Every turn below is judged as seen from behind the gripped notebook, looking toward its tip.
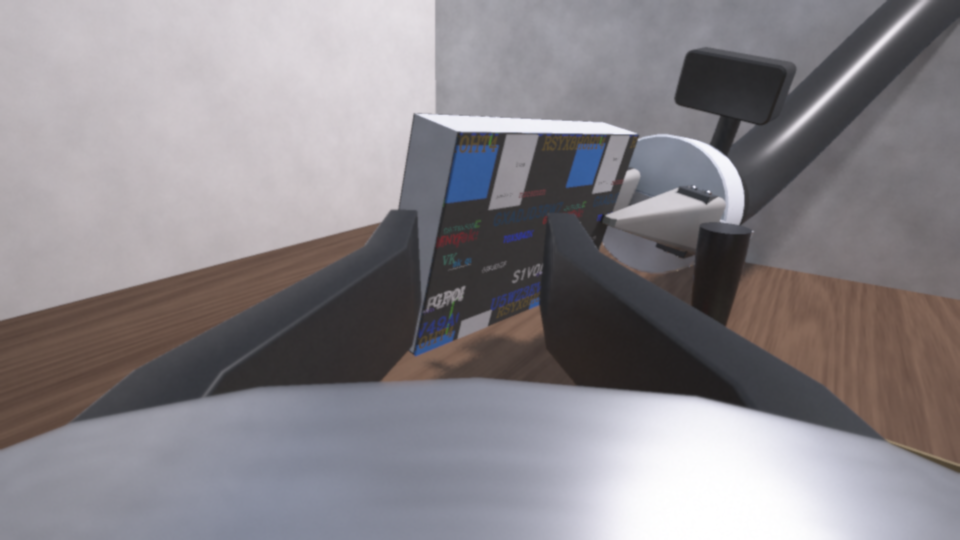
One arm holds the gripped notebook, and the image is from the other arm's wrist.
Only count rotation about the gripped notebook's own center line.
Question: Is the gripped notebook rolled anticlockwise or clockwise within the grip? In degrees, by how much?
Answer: 1.6° anticlockwise
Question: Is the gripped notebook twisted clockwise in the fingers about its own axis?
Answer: no
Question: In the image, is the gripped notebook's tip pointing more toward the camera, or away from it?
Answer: toward
